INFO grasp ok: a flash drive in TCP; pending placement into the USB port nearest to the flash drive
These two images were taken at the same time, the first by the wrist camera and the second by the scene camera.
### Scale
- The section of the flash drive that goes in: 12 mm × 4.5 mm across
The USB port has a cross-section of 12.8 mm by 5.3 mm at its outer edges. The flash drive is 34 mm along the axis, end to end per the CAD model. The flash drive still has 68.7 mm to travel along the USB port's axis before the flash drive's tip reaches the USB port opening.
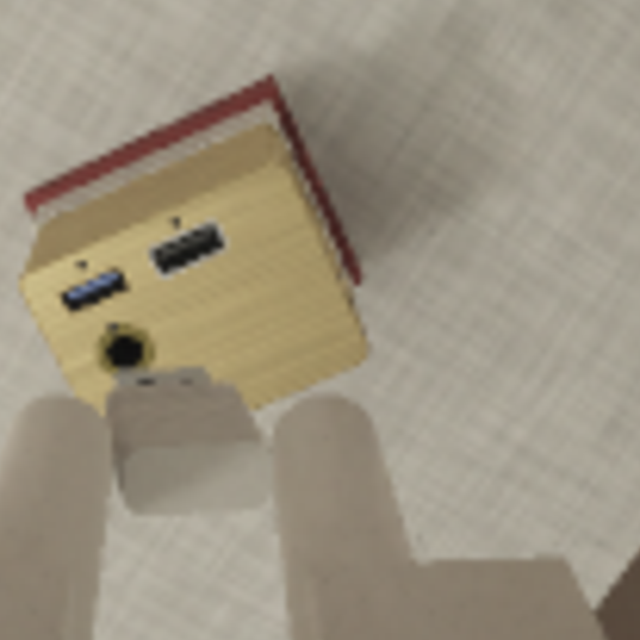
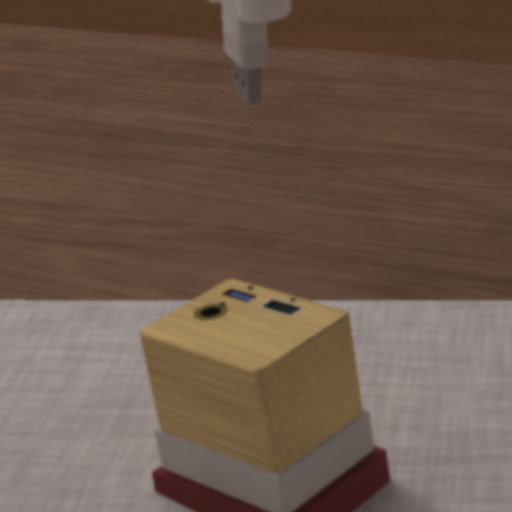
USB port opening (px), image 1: (187, 249)
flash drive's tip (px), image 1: (161, 384)
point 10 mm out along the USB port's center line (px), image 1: (187, 265)
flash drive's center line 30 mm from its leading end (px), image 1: (192, 465)
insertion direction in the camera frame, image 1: [0.01, -0.29, 0.96]
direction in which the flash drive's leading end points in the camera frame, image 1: [-0.13, -0.22, 0.97]
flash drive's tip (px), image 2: (247, 96)
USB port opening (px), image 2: (281, 307)
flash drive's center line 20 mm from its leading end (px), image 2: (244, 32)
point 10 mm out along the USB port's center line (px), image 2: (276, 279)
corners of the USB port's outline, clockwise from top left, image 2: (261, 306), (272, 299), (302, 308), (290, 315)
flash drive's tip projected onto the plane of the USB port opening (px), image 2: (281, 302)
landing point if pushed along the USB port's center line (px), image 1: (168, 242)
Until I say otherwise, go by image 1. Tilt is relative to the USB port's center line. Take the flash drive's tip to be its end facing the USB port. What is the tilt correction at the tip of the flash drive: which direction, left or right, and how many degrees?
Right, 8°
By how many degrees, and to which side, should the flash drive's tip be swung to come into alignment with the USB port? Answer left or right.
8 degrees, right
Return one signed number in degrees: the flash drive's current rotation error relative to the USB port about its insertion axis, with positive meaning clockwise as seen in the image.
25
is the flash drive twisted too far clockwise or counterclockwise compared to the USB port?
clockwise
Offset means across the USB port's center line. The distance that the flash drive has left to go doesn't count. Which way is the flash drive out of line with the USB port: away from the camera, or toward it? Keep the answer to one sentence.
It is out of line toward the camera.
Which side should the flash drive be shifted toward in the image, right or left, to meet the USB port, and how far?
Right, 3.4 mm
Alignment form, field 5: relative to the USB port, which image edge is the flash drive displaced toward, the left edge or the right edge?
Left edge
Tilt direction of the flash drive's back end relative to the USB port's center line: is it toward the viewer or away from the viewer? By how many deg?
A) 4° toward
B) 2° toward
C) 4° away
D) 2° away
A
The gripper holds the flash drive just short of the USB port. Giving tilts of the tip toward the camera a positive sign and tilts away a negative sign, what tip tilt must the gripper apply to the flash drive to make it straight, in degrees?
+4°
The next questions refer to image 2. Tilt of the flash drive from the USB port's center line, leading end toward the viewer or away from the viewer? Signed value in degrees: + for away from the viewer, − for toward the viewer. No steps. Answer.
7
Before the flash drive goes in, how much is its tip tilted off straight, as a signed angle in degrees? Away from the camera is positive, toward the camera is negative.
+7°
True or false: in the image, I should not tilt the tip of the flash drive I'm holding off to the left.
True
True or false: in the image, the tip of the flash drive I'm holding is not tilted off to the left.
False
